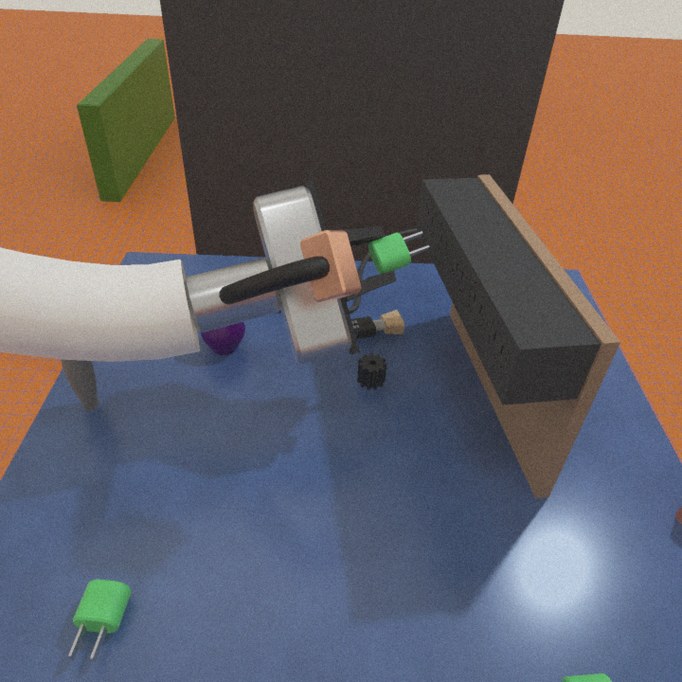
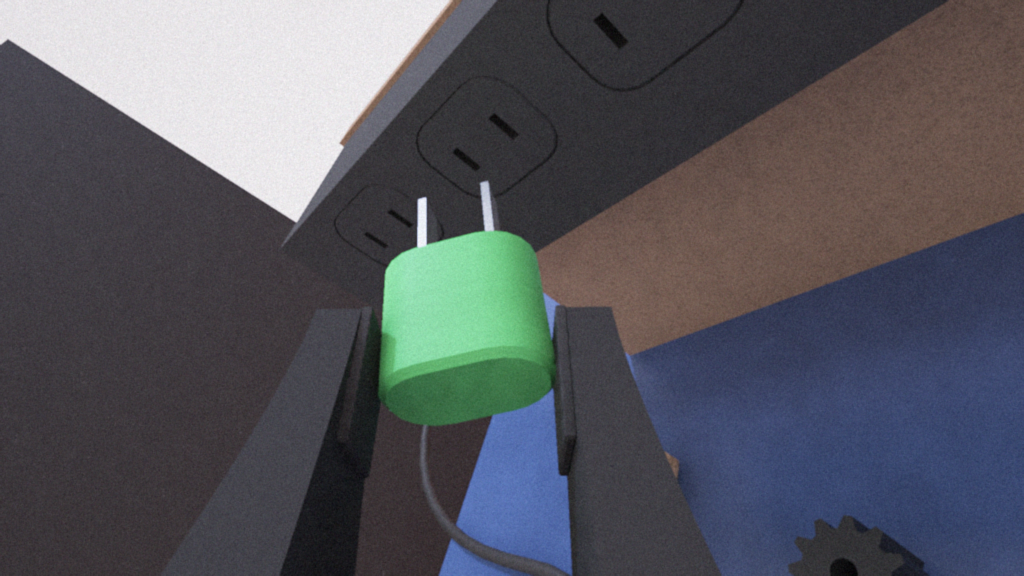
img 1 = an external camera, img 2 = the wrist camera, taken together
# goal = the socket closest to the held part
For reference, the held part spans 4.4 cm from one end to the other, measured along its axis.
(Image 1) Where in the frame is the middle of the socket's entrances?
(444, 241)
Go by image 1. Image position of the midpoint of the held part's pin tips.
(425, 240)
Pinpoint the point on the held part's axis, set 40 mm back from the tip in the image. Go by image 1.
(379, 257)
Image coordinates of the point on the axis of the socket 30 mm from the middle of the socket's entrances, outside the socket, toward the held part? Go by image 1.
(406, 243)
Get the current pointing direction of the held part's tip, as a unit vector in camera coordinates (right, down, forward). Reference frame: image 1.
[0.92, -0.36, 0.16]
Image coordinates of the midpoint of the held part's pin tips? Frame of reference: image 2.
(458, 200)
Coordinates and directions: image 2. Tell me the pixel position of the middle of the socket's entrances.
(484, 143)
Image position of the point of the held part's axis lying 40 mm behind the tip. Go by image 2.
(467, 373)
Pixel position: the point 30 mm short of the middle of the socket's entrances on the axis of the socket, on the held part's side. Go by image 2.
(446, 247)
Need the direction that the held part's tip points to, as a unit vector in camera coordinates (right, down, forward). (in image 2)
[-0.10, -0.76, 0.64]
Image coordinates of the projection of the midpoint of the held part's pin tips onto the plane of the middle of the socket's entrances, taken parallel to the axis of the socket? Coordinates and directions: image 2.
(474, 157)
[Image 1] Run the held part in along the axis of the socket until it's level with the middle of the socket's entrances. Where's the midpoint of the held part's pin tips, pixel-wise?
(442, 239)
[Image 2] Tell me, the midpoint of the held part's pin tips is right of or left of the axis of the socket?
left
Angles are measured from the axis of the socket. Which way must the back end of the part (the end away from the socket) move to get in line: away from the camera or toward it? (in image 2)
Away from the camera
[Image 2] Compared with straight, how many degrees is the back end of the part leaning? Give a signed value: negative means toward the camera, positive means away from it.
-7.4°
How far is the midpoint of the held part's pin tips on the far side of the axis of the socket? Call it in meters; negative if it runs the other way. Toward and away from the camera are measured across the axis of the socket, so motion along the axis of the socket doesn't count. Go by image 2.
0.0044
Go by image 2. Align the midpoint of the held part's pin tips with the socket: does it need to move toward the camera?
yes
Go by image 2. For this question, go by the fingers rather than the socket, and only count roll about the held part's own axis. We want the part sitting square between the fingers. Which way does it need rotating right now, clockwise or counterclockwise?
It needs rotating clockwise, by 14.0°.
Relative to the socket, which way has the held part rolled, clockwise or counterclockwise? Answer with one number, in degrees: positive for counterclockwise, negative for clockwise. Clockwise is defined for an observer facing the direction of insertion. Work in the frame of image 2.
-34.6
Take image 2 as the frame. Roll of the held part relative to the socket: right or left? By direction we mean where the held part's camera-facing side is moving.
right
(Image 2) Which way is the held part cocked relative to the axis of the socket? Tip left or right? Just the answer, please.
left
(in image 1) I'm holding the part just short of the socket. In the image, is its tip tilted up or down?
Up
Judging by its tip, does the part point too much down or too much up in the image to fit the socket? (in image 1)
up
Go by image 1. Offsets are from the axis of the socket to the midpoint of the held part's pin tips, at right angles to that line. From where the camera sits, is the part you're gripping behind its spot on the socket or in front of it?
Behind
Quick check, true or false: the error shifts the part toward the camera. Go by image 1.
False
